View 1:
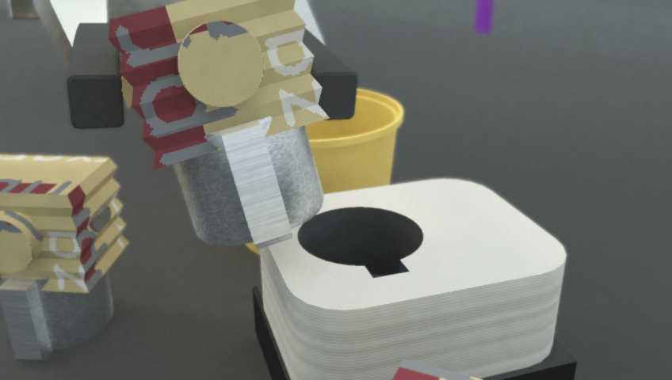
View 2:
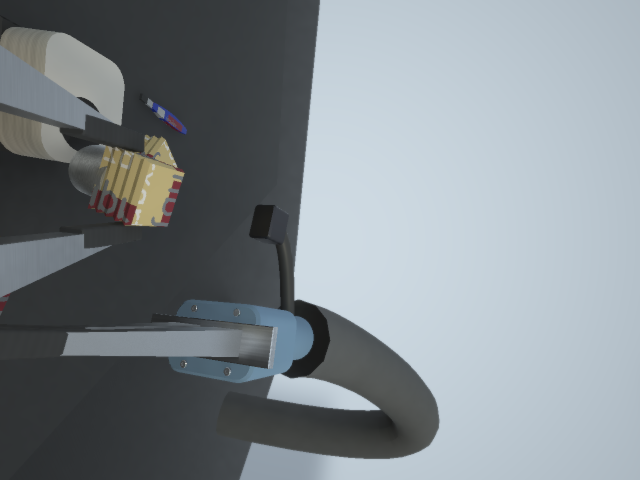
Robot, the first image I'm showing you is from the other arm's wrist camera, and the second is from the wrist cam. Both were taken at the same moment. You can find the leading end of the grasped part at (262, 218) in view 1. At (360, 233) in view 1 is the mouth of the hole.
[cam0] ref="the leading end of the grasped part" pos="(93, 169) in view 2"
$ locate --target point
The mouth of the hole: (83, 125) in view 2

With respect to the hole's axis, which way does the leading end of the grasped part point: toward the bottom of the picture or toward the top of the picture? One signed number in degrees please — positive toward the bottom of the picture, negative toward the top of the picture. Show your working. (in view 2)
Leading end at (93, 169)
30 mm back along its center line: (141, 189)
If it were straight, that would be at (151, 178)
The difference has a component of 11.1 px toward the bottom of the picture
At about 2.11 px/mm, that's 11.1 / 2.11 = 5.3 mm
Its back end leans asin(5.3 / 30) = 10° that way, so its leading end points toward the top of the picture
Answer: -10

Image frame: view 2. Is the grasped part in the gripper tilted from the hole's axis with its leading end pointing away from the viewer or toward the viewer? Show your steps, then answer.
Leading end at (93, 169)
30 mm back along its center line: (141, 189)
If it were straight, that would be at (151, 178)
The difference has a component of 7.6 px toward the viewer
At about 1.33 px/mm, that's 7.6 / 1.33 = 5.7 mm
Its back end leans asin(5.7 / 30) = 11° that way, so its leading end points away from the viewer
Answer: Away

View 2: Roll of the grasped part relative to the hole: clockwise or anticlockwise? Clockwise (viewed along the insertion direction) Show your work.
Across its leading end, its midline runs from (87, 192) to (100, 146)
Matched to the hole, that would run from (87, 192) to (99, 146)
So it's rolled about 2° clockwise
Answer: Clockwise

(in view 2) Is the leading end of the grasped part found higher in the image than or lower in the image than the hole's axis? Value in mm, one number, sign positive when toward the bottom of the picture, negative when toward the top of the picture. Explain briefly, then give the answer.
Leading end at (93, 169), hole at (83, 125)
Gap along the axis ≈ 6.8 mm
Pushed straight in, it lands at (80, 167)
Its miss has a component of 41.9 px toward the bottom of the picture
Scale that way ≈ 2.1 px/mm
Offset = 41.9 / 2.1 = 20.0 mm
Answer: 20.0
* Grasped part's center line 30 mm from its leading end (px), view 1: (215, 63)
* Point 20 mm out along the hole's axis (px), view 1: (360, 140)
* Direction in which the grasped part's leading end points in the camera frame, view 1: [0.24, 0.93, 0.29]
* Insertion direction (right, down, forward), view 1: [0.01, 0.91, 0.41]
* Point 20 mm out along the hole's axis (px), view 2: (122, 131)
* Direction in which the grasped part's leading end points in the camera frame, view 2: [-0.90, -0.36, 0.23]
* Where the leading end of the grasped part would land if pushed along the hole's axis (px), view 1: (263, 250)
